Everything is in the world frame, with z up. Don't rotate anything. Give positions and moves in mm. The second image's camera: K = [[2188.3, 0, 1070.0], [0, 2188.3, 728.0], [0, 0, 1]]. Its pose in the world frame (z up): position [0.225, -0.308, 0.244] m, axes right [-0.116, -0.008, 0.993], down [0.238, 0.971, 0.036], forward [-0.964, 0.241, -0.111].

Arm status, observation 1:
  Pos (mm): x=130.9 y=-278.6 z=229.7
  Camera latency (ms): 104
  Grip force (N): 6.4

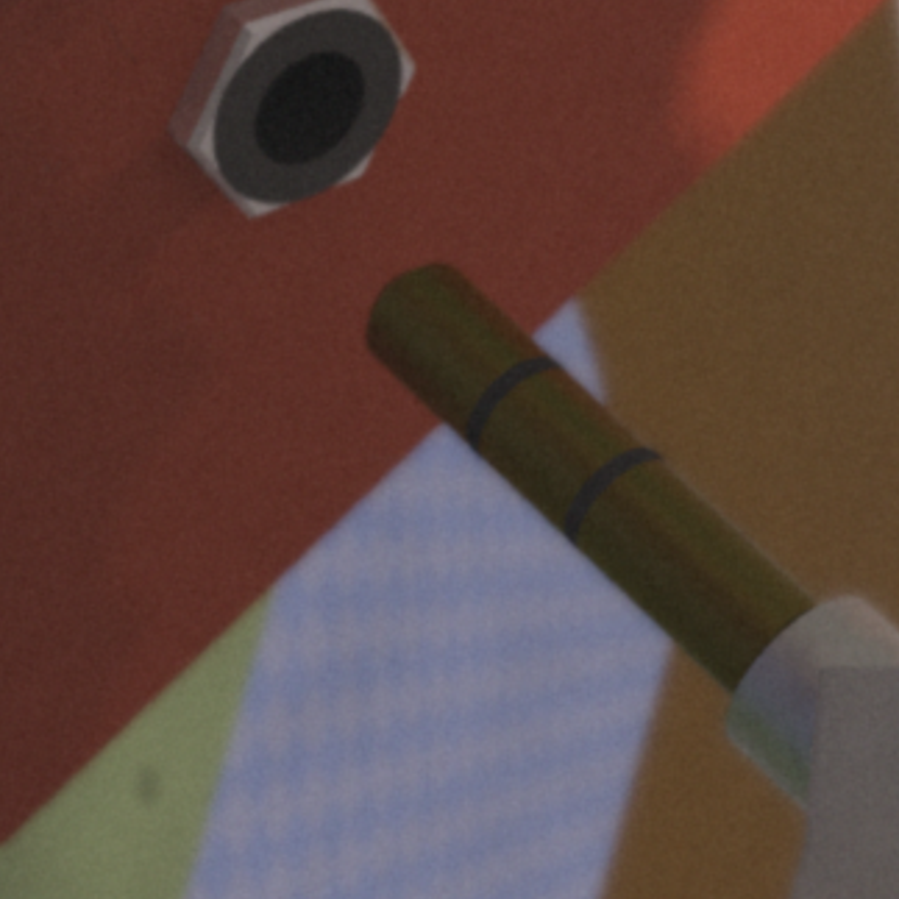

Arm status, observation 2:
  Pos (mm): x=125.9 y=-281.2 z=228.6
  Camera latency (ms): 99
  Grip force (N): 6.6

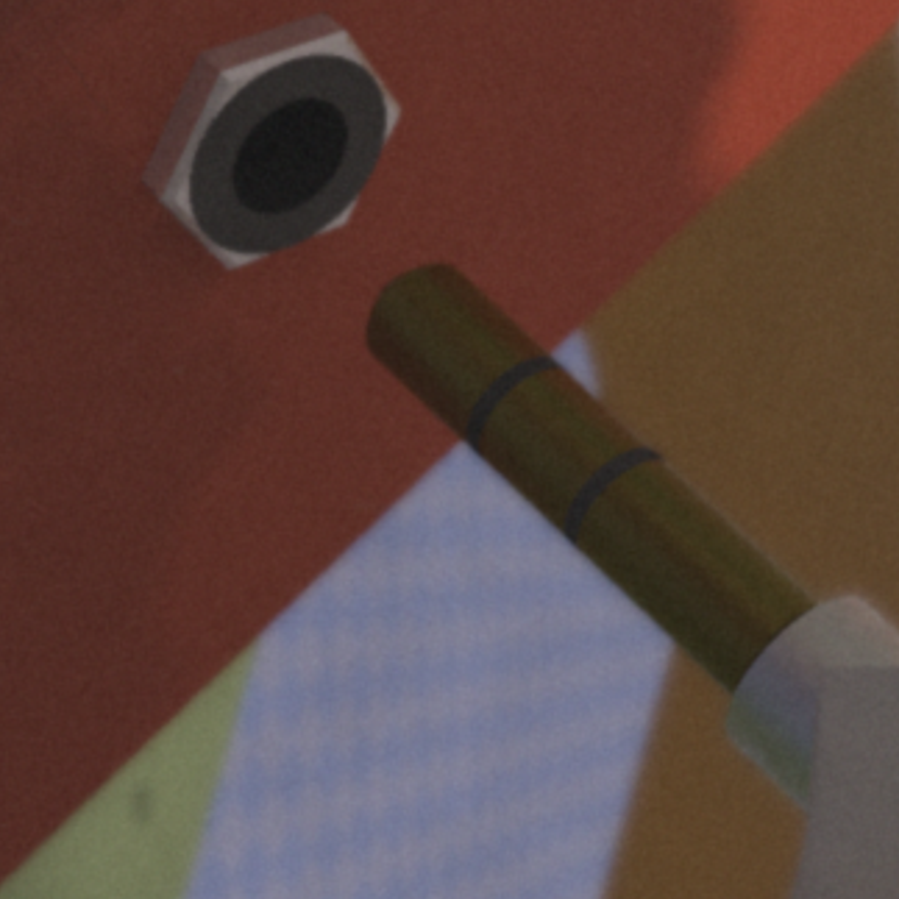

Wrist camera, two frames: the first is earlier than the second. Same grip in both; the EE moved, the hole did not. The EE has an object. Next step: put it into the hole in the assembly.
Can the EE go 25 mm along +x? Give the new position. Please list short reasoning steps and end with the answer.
Now at x=125.9 y=-281.2 z=228.6
Move by x=25.0 y=0.0 z=0.0
x: 125.9 + 25.0 = 150.9
y: -281.2 + 0.0 = -281.2
z: 228.6 + 0.0 = 228.6
Final answer: x=150.9 y=-281.2 z=228.6
